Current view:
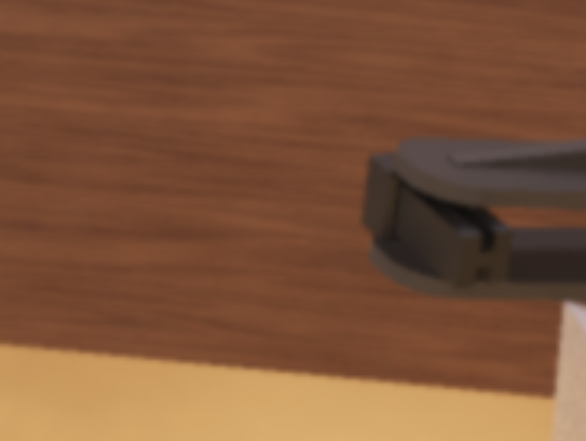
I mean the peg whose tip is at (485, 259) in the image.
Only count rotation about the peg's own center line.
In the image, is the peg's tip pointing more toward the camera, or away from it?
Toward
